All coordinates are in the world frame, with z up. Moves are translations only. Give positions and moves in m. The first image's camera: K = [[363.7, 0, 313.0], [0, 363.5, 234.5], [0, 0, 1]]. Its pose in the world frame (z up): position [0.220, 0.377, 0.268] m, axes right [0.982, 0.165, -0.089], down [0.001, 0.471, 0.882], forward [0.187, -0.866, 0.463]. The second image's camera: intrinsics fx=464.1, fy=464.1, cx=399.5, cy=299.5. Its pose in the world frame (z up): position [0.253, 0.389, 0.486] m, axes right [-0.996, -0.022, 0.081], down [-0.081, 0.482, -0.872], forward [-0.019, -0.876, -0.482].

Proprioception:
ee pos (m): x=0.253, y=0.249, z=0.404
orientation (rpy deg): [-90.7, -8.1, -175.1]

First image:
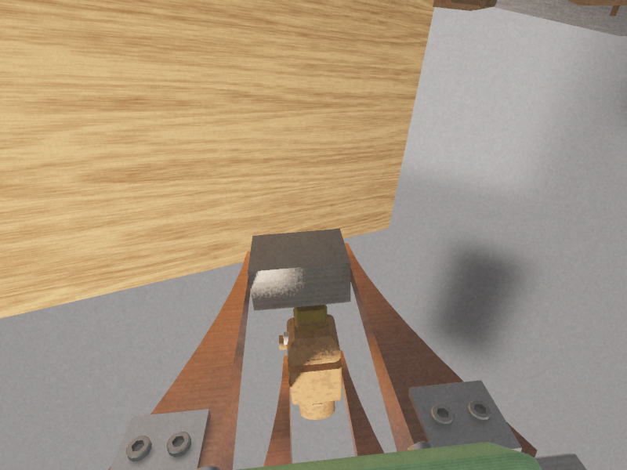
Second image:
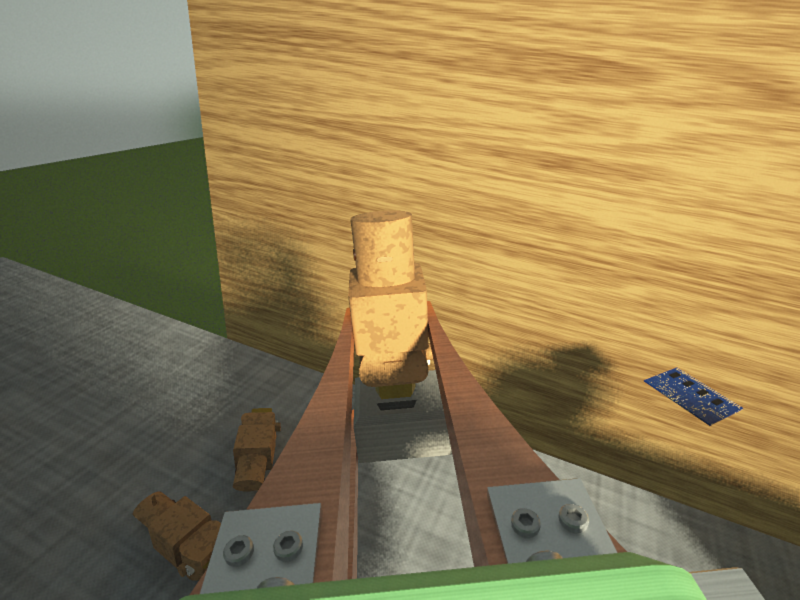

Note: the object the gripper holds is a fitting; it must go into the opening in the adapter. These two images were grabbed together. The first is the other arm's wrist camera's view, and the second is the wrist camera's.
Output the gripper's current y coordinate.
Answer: 0.249 m

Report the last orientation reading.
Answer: [-90.7, -8.1, -175.1]

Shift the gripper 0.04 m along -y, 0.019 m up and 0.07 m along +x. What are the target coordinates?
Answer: x=0.323, y=0.209, z=0.423

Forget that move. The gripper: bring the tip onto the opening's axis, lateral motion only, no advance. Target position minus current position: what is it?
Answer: x=0.000, y=0.000, z=0.000
